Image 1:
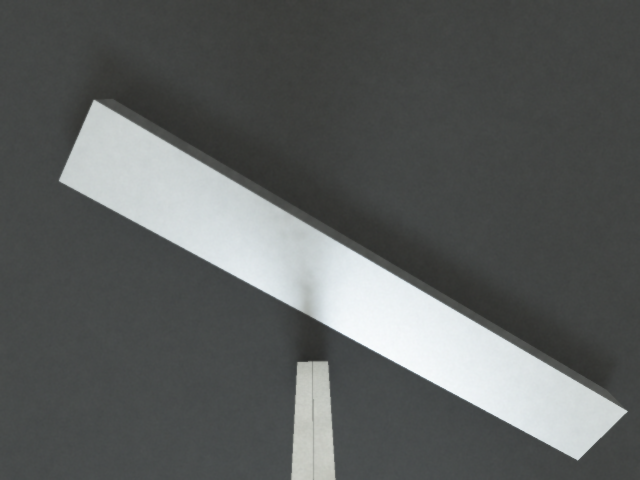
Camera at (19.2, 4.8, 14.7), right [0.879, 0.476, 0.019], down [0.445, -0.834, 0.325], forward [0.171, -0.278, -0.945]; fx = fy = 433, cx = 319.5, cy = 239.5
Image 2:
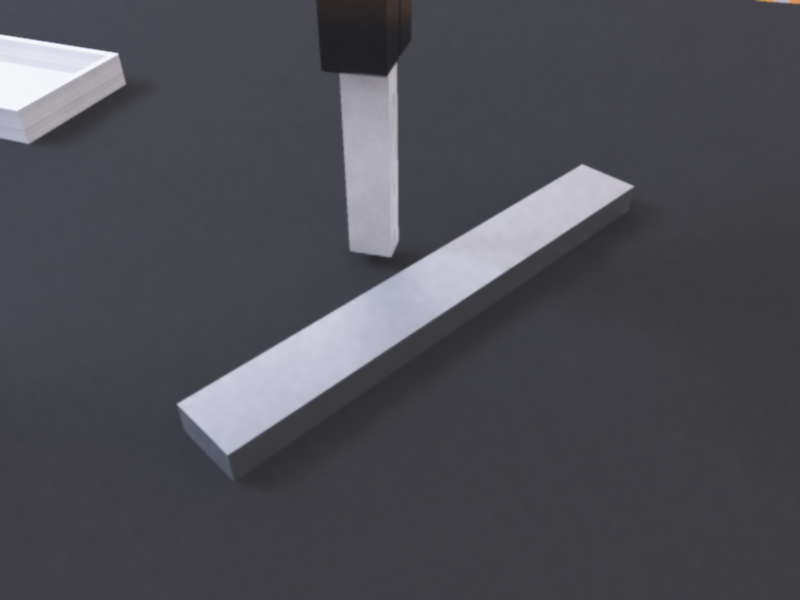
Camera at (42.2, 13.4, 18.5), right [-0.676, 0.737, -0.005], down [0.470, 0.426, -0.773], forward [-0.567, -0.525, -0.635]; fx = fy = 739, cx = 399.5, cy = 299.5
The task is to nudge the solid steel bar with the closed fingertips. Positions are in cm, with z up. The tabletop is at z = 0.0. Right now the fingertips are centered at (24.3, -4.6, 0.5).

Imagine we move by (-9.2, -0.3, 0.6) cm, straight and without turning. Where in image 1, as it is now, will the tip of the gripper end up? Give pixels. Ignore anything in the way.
(71, 291)

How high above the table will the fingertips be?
1.1 cm

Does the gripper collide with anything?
No.

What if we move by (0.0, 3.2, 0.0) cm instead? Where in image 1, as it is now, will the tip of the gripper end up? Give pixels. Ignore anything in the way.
(353, 314)

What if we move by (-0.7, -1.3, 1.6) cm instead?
(278, 425)
